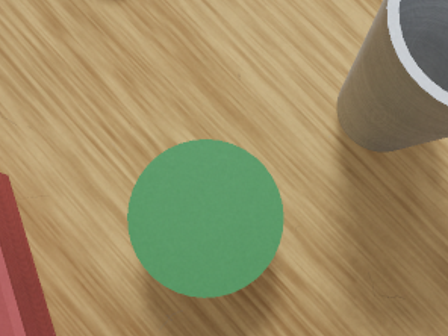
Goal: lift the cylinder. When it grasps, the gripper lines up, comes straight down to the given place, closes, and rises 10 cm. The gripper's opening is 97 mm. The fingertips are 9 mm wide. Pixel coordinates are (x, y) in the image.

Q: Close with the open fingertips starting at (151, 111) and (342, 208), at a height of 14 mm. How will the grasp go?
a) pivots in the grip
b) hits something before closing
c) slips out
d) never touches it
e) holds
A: c
